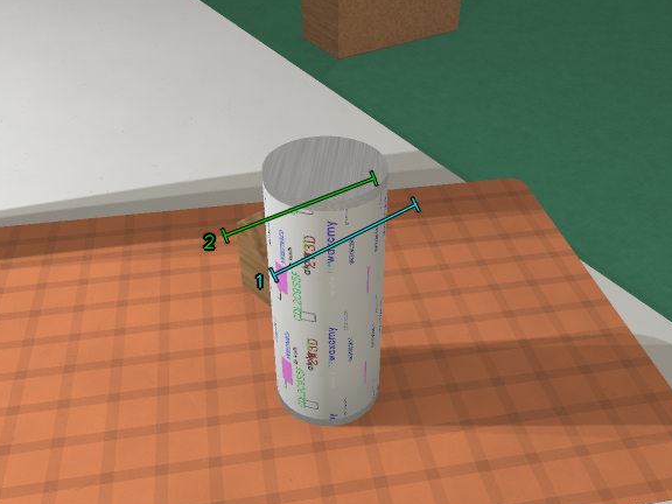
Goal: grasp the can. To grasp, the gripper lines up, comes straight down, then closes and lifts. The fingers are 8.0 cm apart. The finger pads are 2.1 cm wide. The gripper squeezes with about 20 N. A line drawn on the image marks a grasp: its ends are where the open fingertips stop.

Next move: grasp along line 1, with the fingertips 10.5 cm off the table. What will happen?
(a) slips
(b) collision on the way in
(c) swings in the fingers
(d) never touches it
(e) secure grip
e
